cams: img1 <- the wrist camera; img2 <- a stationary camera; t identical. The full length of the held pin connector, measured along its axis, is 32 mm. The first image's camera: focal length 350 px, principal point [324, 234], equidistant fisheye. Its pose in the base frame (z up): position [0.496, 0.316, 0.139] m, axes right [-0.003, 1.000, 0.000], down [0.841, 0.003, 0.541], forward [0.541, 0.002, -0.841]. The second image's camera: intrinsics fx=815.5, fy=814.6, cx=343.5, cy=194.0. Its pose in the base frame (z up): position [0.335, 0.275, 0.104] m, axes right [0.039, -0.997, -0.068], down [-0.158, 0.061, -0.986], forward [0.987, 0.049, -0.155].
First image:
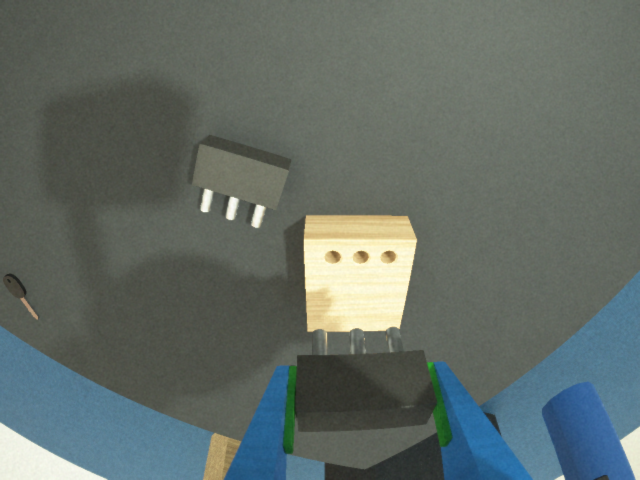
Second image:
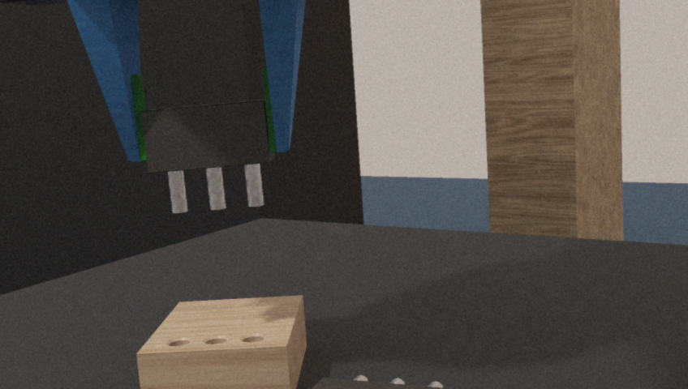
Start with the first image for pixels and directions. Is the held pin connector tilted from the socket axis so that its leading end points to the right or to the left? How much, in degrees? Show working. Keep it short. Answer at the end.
Leading end at [356, 332]
30 mm back along its center line: [365, 413]
If it were straight, that would be at [362, 413]
The difference has a component of 2.4 px to the right
At about 3.68 px/mm, that's 2.4 / 3.68 = 0.7 mm
Its tail end leans asin(0.7 / 30) = 1° that way, so its leading end points to the left
=> Left, 1 degree
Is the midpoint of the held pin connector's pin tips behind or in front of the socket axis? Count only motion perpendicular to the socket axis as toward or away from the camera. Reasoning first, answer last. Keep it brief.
The first image: leading end at [356, 332], socket at [360, 258]
The second image: leading end at [218, 208], socket at [215, 339]
Let g be the gap along the axis, d the offset away from the first image's camera, and s the offset to the right in the first image
s ≈ -4.8 mm
In the first image it looks 24.1 mm out along the axis: 0.6 g + 0.8 d + 0.02 s = 24.1
In the second image it looks 40.1 mm out along the axis: 0.95 g + 0.31 d + 0.02 s = 40.1
Solving: g = 43.0 mm, d = -2.0 mm
=> In front
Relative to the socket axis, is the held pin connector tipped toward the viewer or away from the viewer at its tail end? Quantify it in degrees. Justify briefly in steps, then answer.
If it were straight, the held pin connector would be seen about 49° from end-on
It's seen about 50° from end-on
Its tail end leans 50 - 49 = 1° away from the viewer, so its leading end points toward the viewer
=> Away, 1 degree
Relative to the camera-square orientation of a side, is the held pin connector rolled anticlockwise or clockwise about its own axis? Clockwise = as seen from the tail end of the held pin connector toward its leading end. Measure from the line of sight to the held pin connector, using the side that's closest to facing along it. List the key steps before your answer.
Across its leading end, its midline runs from [312, 333] to [398, 330]
Square to the camera, that would run from [313, 337] to [398, 327]
So it's rolled about 8° clockwise
=> Clockwise
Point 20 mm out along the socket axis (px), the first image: [365, 289]
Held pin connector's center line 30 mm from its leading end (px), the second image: [207, 112]
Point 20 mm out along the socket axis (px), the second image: [210, 279]
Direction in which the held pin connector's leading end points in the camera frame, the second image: [0.09, 0.99, 0.14]
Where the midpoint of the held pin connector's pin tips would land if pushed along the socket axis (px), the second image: [230, 340]
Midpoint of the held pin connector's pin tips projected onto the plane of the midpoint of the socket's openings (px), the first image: [349, 255]
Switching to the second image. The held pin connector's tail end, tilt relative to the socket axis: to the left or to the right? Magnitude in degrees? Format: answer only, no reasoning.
Left, 1 degree
